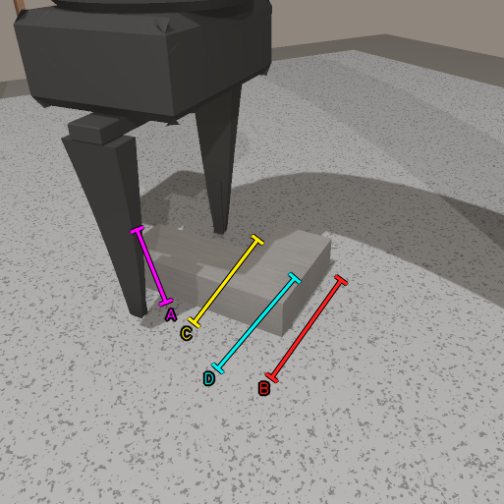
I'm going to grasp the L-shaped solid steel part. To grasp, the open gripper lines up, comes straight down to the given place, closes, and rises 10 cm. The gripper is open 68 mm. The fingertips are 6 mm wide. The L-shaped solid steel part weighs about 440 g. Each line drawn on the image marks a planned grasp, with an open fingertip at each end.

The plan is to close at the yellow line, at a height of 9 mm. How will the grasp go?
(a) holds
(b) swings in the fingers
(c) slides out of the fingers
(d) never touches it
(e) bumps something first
a
